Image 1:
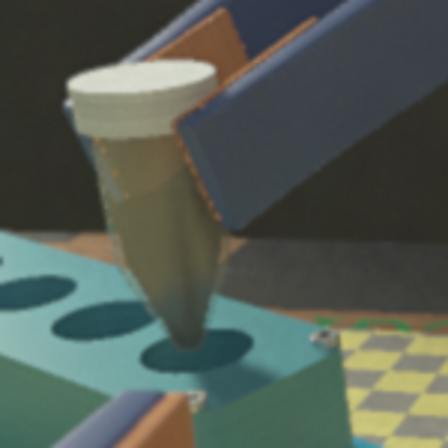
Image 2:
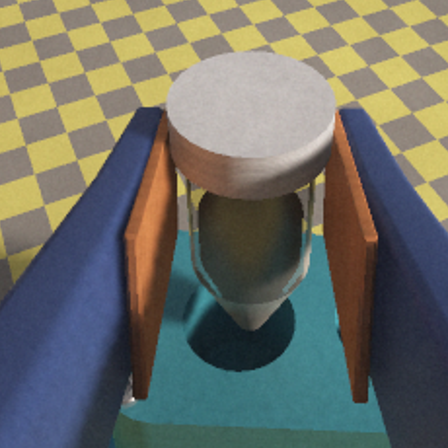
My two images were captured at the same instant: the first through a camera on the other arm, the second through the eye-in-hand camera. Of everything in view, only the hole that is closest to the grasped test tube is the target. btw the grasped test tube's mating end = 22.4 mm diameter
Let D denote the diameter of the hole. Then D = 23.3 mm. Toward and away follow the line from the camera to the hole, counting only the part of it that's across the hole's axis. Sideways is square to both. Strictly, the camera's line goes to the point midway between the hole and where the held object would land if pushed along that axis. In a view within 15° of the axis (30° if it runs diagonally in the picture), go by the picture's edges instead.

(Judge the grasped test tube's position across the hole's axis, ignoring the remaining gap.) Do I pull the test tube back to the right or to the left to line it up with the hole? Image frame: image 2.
left
